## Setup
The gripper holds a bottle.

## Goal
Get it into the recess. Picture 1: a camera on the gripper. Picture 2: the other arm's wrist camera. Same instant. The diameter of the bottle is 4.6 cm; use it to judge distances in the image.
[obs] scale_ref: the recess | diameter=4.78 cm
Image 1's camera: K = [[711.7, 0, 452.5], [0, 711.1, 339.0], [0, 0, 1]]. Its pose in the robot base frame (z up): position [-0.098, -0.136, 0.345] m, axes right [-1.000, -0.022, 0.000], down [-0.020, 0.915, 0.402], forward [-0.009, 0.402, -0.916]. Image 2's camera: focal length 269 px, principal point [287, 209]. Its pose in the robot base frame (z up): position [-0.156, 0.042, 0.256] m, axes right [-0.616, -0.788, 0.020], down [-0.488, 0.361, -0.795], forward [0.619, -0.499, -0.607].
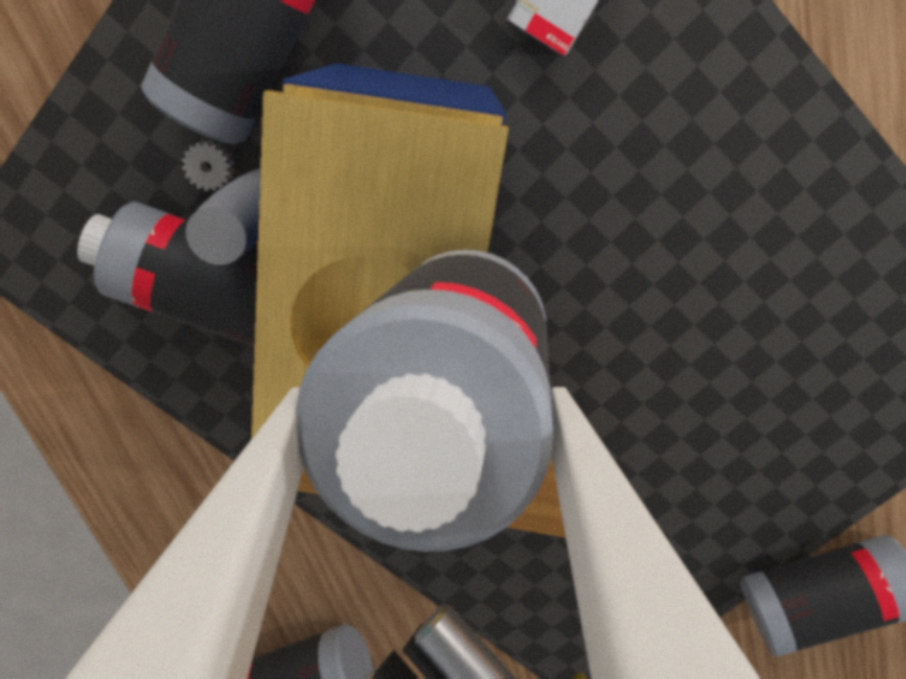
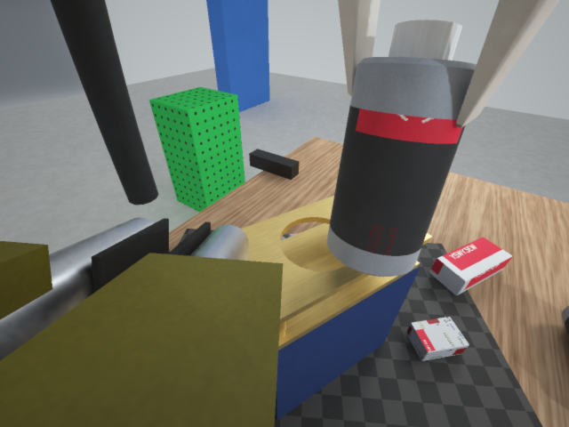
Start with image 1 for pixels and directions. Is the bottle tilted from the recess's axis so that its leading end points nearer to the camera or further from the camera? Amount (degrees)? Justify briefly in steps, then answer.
If it were straight, the bottle would be seen about 23° from end-on
It's seen about 14° from end-on
Its rear end leans 23 - 14 = 9° nearer to the camera, so its leading end points further from the camera
So: 9° further
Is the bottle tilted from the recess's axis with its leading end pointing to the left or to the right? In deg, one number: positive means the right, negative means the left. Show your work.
Leading end at [467, 327]
50 mm back along its center line: [446, 375]
If it were straight, that would be at [471, 412]
The difference has a component of 29.9 px to the left
At about 4.39 px/mm, that's 29.9 / 4.39 = 6.8 mm
Its rear end leans asin(6.8 / 50) = 8° that way, so its leading end points to the right
So: 8
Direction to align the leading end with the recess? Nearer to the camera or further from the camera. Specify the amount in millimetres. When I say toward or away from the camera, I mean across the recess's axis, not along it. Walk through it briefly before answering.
Image 1: leading end at [467, 327], recess at [366, 329]
Image 2: leading end at [369, 250], recess at [317, 241]
Let g be the gap along the axis, d the offset away from image 1's camera, and s the offset to the right in image 1
s ≈ 30.1 mm
In image 1 it looks -8.5 mm out along the axis: 0.4 g + 0.9 d - 0.15 s = -8.5
In image 2 it looks -1.4 mm out along the axis: 0.73 g - 0.46 d - 0.52 s = -1.4
Solving: g = 13.1 mm, d = -10.2 mm
So: 10.2 mm further
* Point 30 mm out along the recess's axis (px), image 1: [354, 371]
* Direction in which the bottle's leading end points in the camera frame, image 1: [0.11, -0.23, 0.97]
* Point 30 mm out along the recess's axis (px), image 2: [322, 202]
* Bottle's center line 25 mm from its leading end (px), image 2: [379, 208]
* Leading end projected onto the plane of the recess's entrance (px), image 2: [364, 267]
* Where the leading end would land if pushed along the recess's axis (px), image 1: [466, 311]
